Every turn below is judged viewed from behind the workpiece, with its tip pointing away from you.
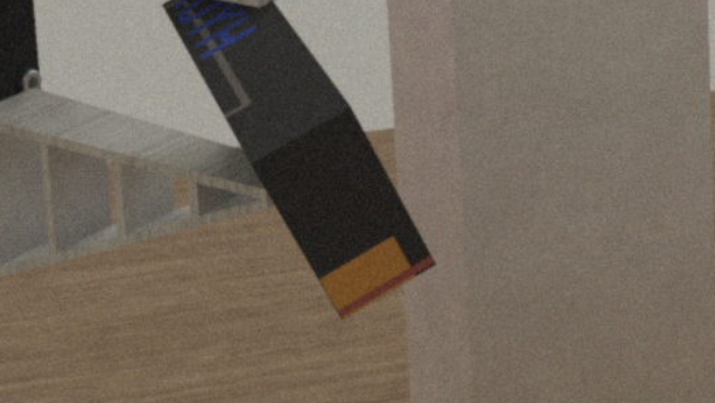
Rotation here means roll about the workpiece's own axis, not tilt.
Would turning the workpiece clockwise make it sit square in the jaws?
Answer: no
